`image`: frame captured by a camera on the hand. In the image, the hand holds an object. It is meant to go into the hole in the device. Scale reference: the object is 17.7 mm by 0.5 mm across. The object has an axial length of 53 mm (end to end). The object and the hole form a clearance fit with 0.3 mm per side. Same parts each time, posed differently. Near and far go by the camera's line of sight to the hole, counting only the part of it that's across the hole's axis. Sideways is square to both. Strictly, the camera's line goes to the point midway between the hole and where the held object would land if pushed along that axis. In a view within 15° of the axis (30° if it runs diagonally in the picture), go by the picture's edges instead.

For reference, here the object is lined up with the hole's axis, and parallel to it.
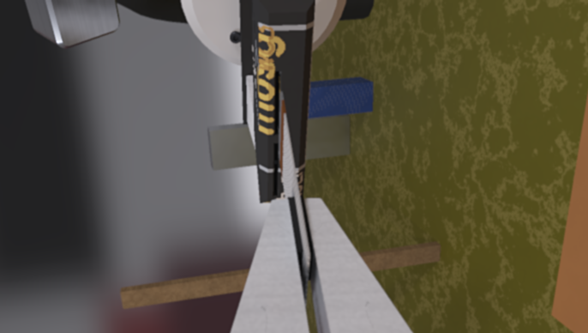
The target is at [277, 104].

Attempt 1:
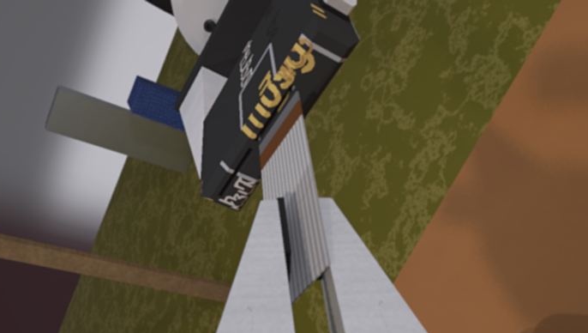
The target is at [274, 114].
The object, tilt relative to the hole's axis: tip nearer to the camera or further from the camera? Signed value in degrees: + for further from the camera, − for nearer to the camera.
-2
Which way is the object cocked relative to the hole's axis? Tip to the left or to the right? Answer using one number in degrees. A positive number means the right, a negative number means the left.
+1
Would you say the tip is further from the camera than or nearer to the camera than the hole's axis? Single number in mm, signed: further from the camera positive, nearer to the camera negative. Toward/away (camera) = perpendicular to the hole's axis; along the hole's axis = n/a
-2.8
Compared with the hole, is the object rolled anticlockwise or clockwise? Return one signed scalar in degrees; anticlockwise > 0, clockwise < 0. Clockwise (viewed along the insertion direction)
0

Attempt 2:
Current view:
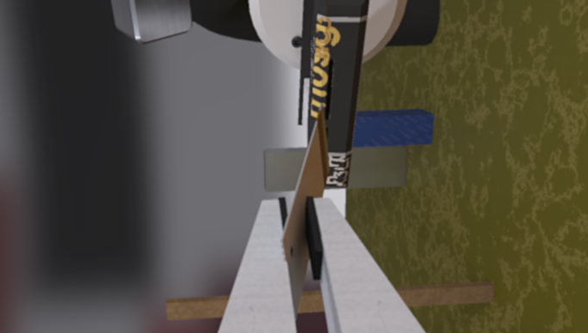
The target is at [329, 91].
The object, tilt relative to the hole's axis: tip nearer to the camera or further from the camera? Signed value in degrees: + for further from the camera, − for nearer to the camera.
+4
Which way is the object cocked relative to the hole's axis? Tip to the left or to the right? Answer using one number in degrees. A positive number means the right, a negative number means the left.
+8
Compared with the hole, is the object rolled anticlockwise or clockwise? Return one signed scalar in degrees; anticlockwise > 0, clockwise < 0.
+9

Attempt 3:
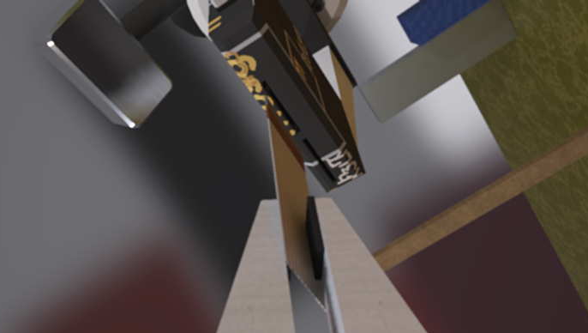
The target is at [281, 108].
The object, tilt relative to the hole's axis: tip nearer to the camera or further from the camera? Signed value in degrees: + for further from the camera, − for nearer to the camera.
+1
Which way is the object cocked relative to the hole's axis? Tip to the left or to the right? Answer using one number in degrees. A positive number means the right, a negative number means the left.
+1
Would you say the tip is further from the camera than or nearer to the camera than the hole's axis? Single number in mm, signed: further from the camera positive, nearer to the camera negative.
-2.1
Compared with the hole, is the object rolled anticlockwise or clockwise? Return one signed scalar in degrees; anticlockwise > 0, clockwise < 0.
-3

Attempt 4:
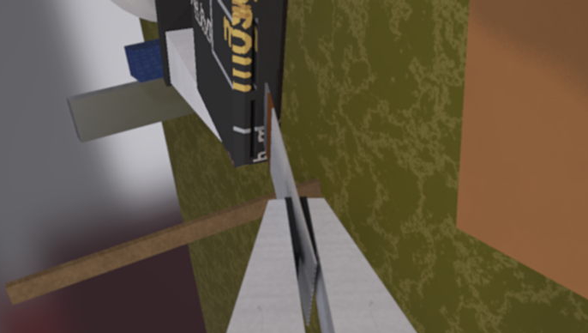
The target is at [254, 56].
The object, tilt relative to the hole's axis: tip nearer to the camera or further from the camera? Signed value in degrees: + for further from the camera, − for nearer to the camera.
+5
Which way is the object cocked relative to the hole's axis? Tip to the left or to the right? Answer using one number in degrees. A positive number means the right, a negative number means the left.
+10
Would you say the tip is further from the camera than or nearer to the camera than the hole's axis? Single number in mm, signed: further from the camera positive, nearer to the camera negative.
+11.1
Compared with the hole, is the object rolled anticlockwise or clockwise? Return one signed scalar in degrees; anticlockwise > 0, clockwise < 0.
+1
